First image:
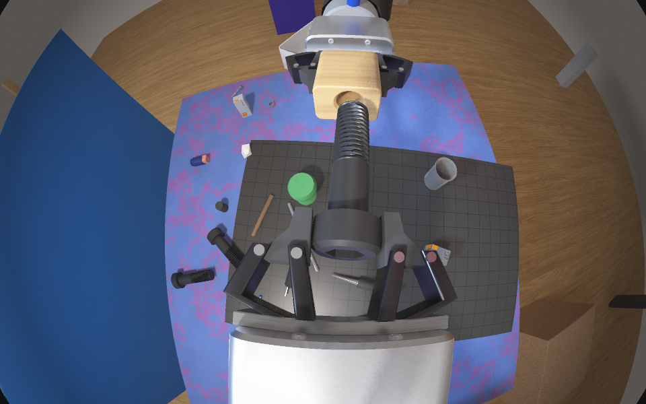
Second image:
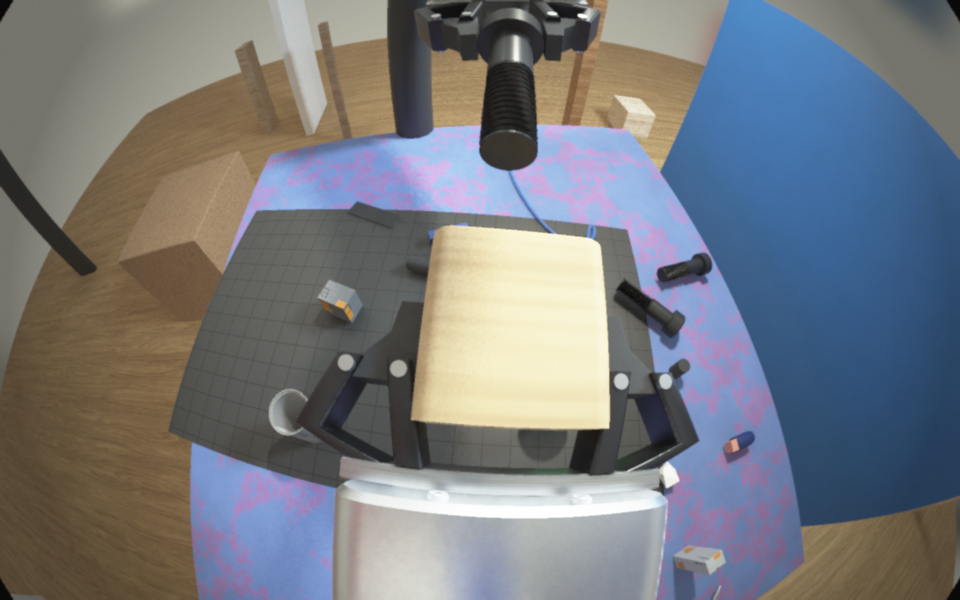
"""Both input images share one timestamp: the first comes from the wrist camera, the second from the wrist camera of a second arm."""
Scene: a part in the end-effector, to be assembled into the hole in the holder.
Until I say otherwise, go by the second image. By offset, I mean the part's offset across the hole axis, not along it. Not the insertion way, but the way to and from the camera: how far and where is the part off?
18.8 mm too close to the camera
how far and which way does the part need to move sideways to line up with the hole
0.9 mm right
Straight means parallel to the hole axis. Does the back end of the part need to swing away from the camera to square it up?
Yes
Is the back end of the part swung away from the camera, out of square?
No
